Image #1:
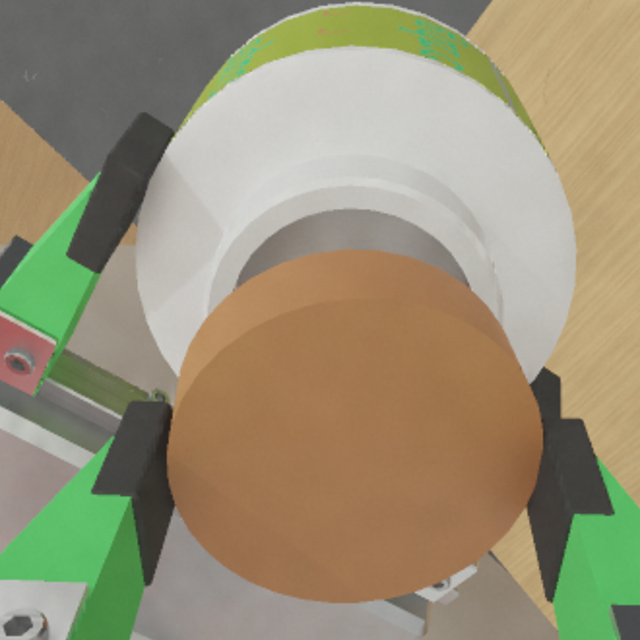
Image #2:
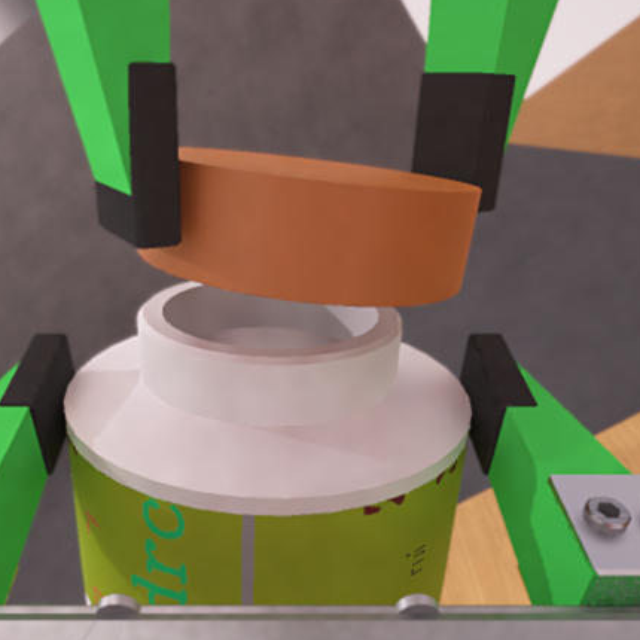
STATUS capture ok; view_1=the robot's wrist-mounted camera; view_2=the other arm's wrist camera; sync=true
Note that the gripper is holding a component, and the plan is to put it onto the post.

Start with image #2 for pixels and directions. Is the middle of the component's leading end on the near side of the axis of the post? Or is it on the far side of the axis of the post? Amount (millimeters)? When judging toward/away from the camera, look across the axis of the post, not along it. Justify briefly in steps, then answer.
Image #2: leading end at (298, 262), post at (270, 308)
Image #1: leading end at (349, 410), post at (352, 329)
Let g be the gap along the axis, d the offset away from image #2's camera, and s the offset to the right in image #2
s ≈ 4.7 mm
In image #2 it looks 7.8 mm out along the axis: 0.95 g + 0.32 d - 0.01 s = 7.8
In image #1 it looks 12.6 mm out along the axis: 0.47 g - 0.75 d + 0.47 s = 12.6
Solving: g = 10.7 mm, d = -7.2 mm
Answer: near side, 7.2 mm

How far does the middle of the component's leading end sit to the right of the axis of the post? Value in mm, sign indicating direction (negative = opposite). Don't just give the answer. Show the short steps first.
Leading end at (298, 262), post at (270, 308)
Gap along the axis ≈ 10.7 mm
Pushed straight on, it lands at (296, 322)
Its miss has a component of 26.2 px right
Scale that way ≈ 5.52 px/mm
Offset = 26.2 / 5.52 = 4.7 mm
Answer: 4.7

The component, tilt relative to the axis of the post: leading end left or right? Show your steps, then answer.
Leading end at (298, 262)
10 mm back along its center line: (306, 202)
If it were straight, that would be at (301, 202)
The difference has a component of 5.2 px right
At about 6.11 px/mm, that's 5.2 / 6.11 = 0.9 mm
Its rear end leans asin(0.9 / 10) = 5° that way, so its leading end points left
Answer: left

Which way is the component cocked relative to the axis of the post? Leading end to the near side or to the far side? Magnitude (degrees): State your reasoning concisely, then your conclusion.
If it were straight, the component would be seen about 75° from end-on
It's seen about 79° from end-on
Its rear end leans 79 - 75 = 4° to the far side, so its leading end points to the near side
Answer: near side, 4°
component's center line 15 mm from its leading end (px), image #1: (357, 467)
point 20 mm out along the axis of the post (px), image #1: (348, 395)
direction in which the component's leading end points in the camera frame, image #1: [-0.08, -0.60, 0.80]
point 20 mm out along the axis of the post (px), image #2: (273, 199)
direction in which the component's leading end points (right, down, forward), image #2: [-0.11, 0.93, 0.35]
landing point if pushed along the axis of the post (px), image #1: (350, 375)
